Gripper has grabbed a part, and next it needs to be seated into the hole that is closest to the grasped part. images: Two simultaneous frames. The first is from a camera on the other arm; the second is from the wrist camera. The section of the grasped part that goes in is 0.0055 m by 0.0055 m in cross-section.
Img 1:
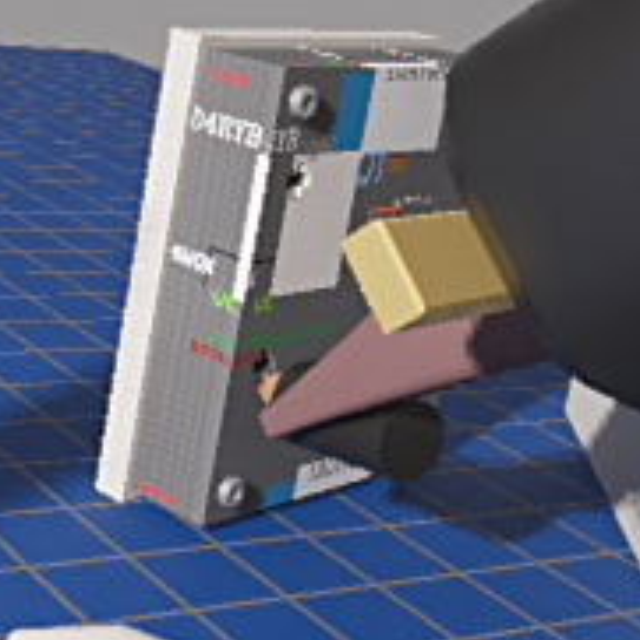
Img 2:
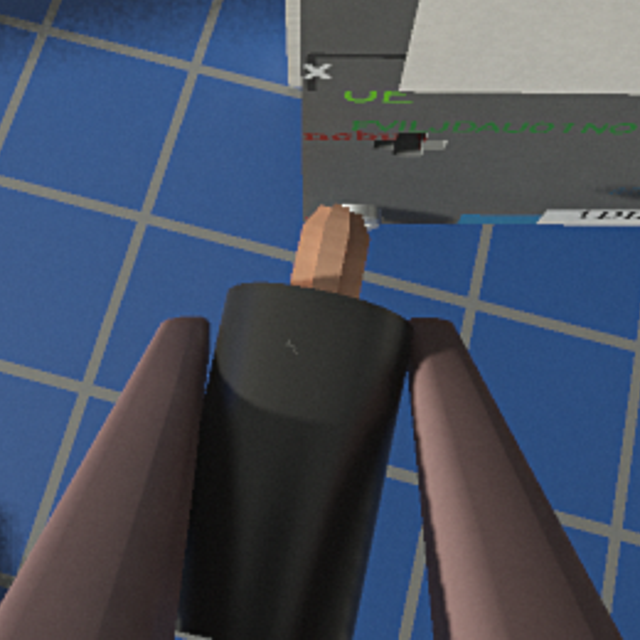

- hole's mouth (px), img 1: (263, 366)
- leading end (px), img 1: (268, 387)
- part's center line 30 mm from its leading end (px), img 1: (405, 439)
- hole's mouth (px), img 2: (409, 144)
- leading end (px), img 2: (341, 212)
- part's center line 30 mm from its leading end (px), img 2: (255, 623)
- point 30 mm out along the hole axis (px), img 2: (420, 542)
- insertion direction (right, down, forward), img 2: [0.00, -0.92, 0.39]
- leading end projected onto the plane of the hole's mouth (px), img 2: (341, 147)
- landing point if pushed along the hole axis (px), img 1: (241, 376)
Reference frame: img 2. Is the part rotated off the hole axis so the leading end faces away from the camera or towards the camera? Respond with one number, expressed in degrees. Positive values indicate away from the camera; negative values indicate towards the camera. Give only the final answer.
+7
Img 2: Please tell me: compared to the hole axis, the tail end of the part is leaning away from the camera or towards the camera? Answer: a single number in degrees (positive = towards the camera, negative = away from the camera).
+7
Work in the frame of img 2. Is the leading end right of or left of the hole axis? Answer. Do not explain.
left
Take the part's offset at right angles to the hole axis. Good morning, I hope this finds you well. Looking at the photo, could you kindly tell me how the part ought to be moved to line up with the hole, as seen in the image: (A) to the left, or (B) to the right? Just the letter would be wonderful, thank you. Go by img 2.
B
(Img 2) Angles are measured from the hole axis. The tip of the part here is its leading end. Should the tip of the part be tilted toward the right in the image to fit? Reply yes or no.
no
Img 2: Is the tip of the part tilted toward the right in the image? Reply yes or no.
yes
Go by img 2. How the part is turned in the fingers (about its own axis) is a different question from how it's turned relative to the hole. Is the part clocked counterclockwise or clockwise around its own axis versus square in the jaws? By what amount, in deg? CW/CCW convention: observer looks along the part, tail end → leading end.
clockwise, 1 deg
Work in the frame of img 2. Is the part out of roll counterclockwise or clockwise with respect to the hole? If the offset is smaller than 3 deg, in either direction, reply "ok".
ok
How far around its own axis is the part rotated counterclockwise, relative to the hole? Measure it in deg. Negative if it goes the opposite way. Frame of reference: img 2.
0
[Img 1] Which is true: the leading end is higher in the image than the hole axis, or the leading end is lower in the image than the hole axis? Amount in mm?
lower, 3.0 mm
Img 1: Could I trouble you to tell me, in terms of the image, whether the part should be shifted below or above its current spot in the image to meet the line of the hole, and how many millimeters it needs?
Above, 3.0 mm
